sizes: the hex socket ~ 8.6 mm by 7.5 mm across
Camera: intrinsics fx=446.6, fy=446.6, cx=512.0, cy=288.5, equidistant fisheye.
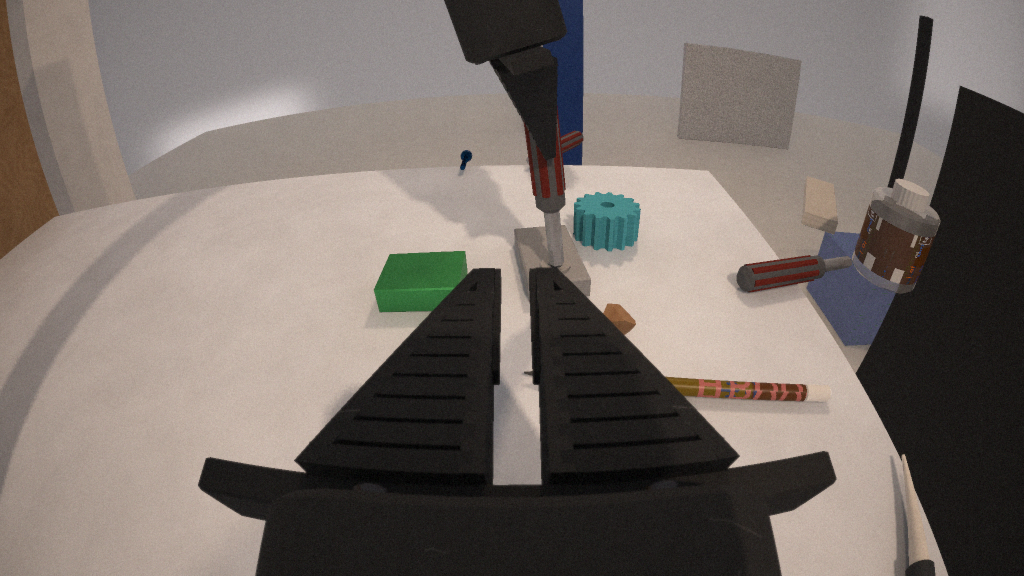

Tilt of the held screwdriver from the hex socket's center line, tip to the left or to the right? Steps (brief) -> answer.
Tip at [556, 263]
50 mm back along its center line: [547, 176]
If it were straight, that would be at [557, 177]
The difference has a component of 10.0 px to the left
At about 2.02 px/mm, that's 10.0 / 2.02 = 5.0 mm
Its tail end leans asin(5.0 / 50) = 6° that way, so its tip points to the right
Answer: Right

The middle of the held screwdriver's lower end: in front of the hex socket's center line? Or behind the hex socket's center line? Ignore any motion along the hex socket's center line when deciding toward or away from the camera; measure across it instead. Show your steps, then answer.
Tip at [556, 263], hex socket at [555, 263]
Gap along the axis ≈ 2.6 mm
Pushed straight in, it lands at [556, 267]
Its miss has a component of 4.3 px toward the viewer
Scale that way ≈ 0.95 px/mm
Offset = 4.3 / 0.95 = 4.5 mm
Answer: In front

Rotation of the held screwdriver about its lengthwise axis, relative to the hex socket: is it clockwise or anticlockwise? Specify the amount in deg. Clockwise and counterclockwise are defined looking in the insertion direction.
Can't tell exactly from this view: somewhere between 18° clockwise and 12° anticlockwise. A closer look or another angle would help.

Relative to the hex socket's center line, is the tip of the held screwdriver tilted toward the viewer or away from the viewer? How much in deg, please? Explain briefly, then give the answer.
If it were straight, the held screwdriver would be seen about 58° from end-on
It's seen about 61° from end-on
Its tail end leans 61 - 58 = 3° away from the viewer, so its tip points toward the viewer
Answer: Toward, 3°
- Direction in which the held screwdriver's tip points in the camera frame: [0.13, 0.84, 0.52]
